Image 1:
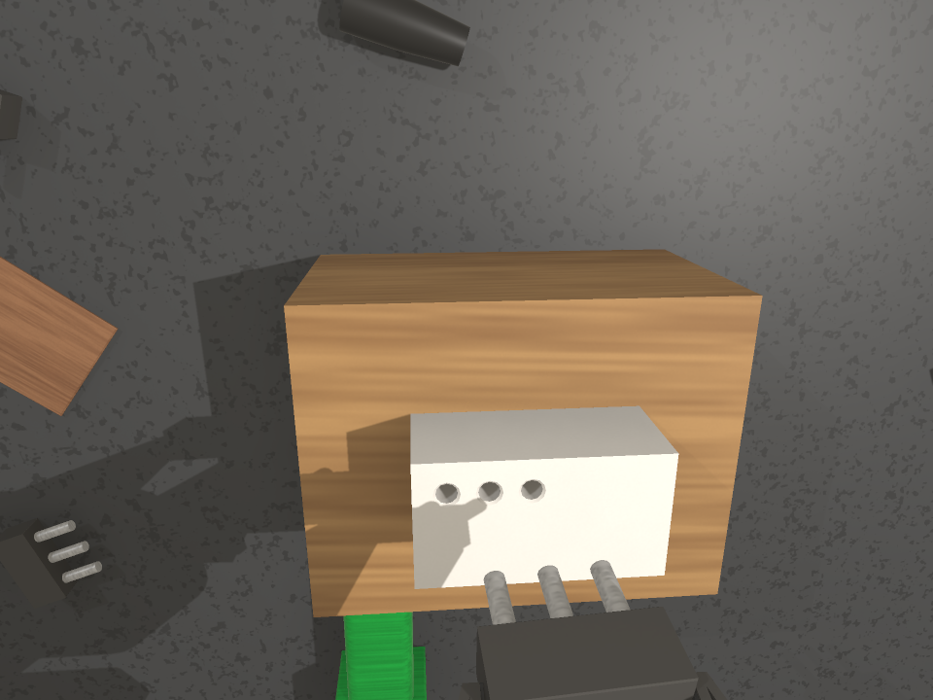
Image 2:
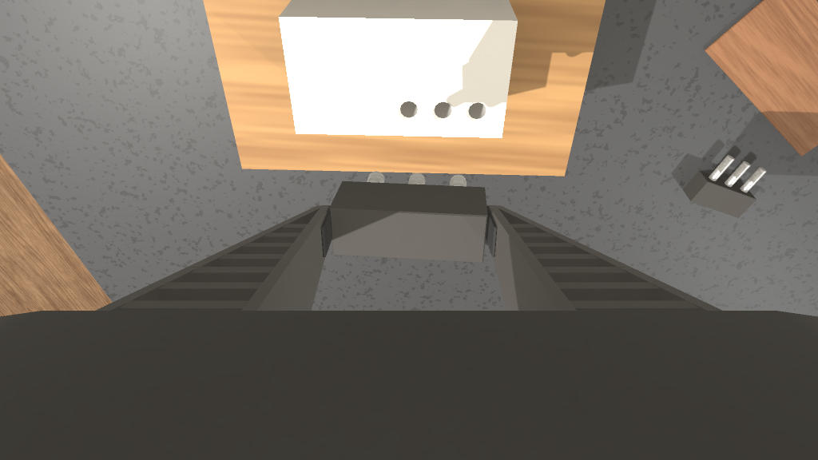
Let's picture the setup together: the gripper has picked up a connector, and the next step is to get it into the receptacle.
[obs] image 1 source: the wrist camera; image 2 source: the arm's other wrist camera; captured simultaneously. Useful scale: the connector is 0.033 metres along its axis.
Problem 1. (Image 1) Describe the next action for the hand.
Swing the connector's back end 10° to the near side, pivoting on its leading end. Shift the connector 8.9 mm left and 1.2 mm to the far side. Then push it straight in.
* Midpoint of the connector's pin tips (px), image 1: x=547, y=573
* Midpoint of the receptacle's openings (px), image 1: x=489, y=493
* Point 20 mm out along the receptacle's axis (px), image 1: x=498, y=535
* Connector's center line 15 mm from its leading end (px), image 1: x=566, y=630
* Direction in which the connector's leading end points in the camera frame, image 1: [-0.14, -0.46, 0.88]
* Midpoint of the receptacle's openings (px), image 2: x=443, y=111
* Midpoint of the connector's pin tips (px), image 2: x=417, y=180
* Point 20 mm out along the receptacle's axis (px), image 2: x=444, y=138
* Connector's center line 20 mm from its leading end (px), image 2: x=411, y=211
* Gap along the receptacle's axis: 39.4 mm
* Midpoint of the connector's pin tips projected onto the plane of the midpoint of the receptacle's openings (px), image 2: x=419, y=119
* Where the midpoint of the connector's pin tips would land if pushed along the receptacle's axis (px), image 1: x=519, y=481
